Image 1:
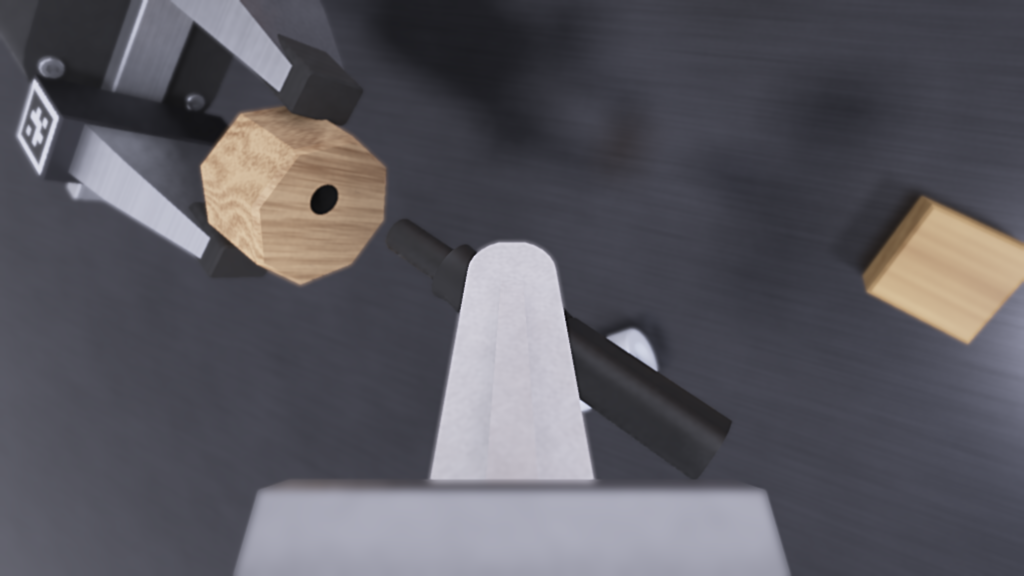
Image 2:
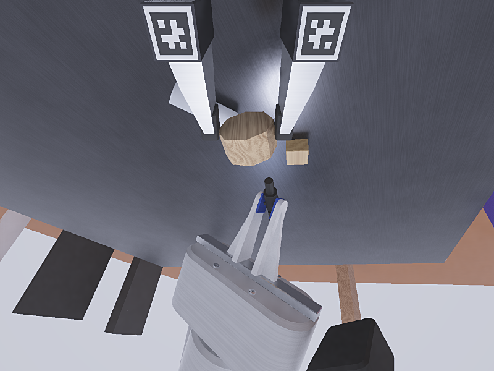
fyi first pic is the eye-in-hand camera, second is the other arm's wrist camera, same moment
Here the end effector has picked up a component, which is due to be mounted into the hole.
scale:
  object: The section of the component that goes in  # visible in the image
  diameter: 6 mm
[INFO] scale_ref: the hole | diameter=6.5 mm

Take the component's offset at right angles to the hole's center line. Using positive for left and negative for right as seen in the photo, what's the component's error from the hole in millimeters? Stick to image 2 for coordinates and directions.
-3.7 mm
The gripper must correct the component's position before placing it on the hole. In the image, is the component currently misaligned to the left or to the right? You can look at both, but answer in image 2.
To the right
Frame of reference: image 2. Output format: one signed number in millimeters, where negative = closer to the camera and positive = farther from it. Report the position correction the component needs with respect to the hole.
3.4
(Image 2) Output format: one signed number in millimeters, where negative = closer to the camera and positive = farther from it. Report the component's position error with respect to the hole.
-3.4
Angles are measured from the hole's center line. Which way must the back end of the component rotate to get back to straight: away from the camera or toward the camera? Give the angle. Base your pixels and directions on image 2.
Toward the camera, 7°
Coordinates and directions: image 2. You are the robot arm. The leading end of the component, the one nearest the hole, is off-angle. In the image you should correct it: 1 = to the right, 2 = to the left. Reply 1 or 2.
2
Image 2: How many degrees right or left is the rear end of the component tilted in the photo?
2° left.
